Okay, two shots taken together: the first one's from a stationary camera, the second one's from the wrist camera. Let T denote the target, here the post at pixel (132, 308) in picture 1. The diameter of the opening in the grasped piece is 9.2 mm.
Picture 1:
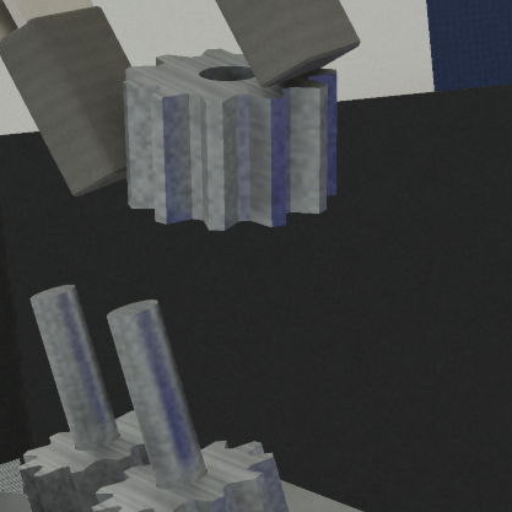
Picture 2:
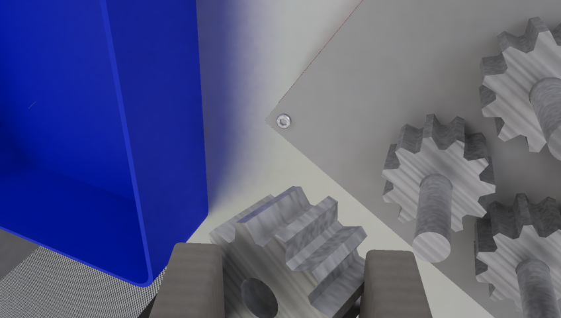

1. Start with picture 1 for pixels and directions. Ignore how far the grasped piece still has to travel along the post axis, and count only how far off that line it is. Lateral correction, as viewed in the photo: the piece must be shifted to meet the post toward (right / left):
Left
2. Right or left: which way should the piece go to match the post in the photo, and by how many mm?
Left, 20 mm
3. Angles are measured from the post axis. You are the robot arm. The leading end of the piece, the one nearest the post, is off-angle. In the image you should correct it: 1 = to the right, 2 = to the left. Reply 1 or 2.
1
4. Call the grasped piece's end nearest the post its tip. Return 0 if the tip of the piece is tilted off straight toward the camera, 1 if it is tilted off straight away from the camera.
1
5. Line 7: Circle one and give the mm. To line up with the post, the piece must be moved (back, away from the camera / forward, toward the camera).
Back, away from the camera, 17 mm
